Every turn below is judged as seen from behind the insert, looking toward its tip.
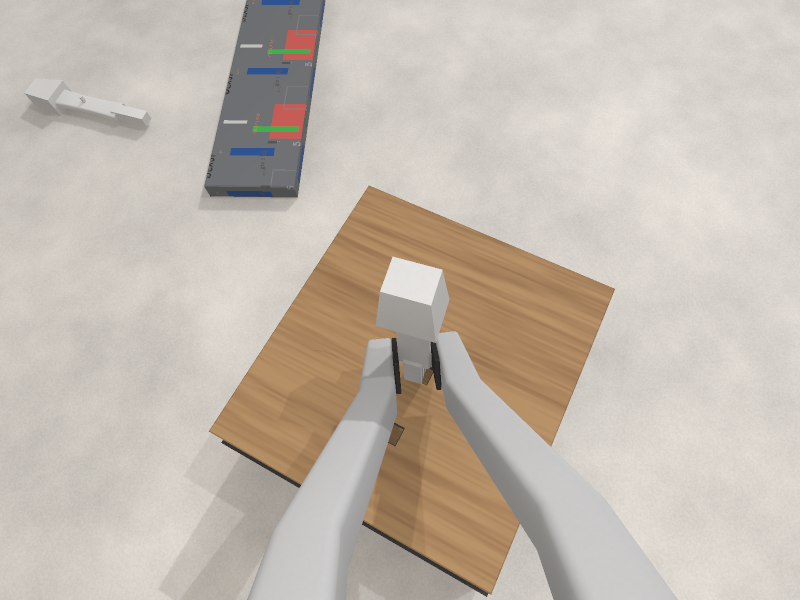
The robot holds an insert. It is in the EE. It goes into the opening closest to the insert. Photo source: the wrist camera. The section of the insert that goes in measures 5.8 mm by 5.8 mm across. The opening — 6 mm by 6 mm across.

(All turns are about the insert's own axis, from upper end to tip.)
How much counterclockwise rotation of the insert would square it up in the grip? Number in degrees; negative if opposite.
23
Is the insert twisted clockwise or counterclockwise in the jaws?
Clockwise
